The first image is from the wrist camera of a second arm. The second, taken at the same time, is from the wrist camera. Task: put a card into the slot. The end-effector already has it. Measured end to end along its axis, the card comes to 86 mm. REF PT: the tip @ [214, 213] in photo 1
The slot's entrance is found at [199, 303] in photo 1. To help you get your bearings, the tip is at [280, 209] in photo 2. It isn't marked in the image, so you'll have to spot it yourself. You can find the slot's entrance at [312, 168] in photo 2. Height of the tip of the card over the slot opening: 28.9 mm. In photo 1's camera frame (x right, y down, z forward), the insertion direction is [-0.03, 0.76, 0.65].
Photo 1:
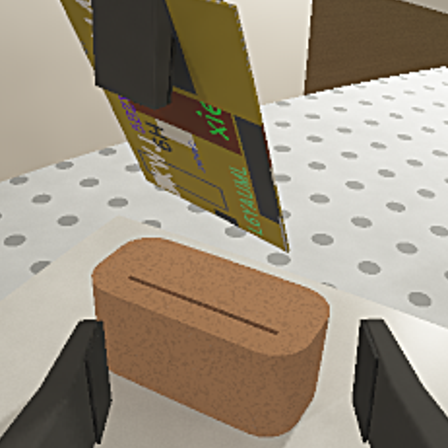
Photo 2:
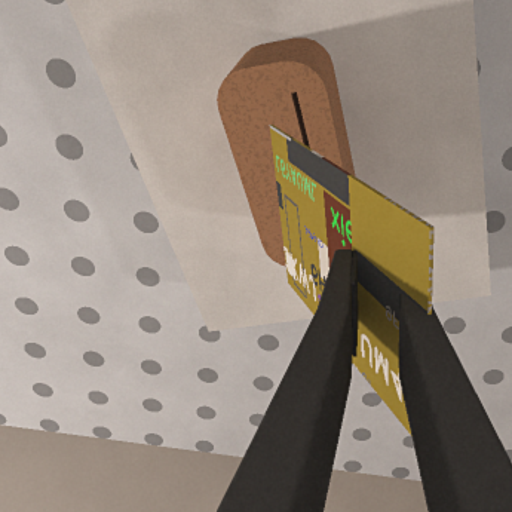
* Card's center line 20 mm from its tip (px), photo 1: [199, 172]
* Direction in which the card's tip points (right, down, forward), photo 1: [0.20, 0.40, 0.90]
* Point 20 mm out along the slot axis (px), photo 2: [306, 193]
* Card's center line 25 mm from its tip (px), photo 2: [310, 238]
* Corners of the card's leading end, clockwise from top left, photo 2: [269, 129], [272, 128], [289, 278], [287, 279]
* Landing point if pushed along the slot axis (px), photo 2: [291, 171]
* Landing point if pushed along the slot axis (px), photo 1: [211, 291]
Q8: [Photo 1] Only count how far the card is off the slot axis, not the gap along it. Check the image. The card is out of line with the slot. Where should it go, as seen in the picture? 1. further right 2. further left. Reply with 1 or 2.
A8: 2
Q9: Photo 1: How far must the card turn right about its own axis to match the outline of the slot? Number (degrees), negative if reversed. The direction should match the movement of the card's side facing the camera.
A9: 9.2
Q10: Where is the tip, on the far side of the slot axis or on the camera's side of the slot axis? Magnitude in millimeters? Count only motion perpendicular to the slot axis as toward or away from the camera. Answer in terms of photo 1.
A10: 6.7 mm to the far side
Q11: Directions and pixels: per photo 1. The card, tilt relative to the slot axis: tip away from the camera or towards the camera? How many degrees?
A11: 25.8 degrees away
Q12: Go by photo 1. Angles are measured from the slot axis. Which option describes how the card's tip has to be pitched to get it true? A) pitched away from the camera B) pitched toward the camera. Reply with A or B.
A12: B
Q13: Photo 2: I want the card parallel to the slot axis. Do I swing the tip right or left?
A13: Right
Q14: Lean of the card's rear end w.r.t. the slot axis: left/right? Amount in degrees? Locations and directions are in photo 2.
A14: 25.0 degrees right
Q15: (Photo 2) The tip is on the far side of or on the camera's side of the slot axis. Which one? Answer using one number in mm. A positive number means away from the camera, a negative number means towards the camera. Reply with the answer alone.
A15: 3.5
